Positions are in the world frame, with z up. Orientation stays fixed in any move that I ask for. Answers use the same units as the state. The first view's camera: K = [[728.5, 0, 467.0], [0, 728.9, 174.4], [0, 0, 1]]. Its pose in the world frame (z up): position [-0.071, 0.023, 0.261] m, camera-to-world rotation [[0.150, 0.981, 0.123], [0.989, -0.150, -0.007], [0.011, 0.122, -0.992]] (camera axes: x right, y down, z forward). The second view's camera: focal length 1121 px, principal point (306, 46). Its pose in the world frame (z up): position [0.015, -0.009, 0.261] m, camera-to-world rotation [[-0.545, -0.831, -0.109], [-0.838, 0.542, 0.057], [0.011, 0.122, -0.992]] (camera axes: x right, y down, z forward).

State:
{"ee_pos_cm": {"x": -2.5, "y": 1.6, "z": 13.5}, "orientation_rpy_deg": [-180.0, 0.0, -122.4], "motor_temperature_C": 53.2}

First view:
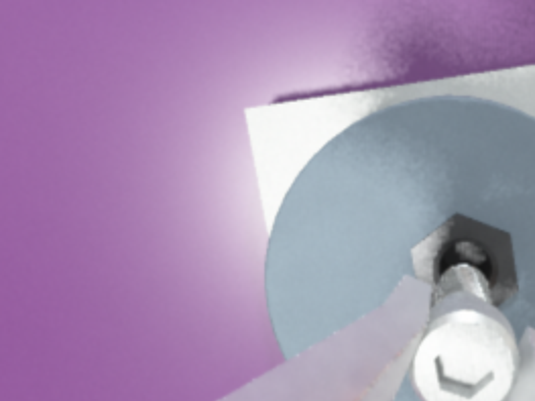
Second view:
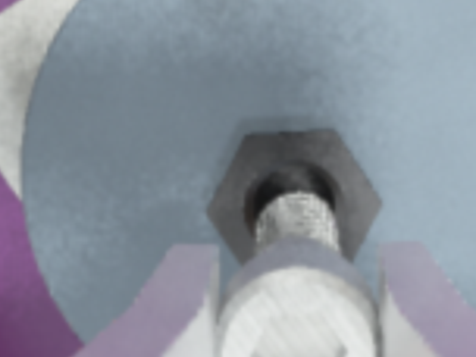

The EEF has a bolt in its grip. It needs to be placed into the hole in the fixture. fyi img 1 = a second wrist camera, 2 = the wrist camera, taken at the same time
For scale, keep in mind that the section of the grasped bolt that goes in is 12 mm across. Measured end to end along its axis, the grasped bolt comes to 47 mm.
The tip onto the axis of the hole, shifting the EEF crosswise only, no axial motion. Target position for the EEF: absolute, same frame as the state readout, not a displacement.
{"x": -2.5, "y": 1.7, "z": 13.5}
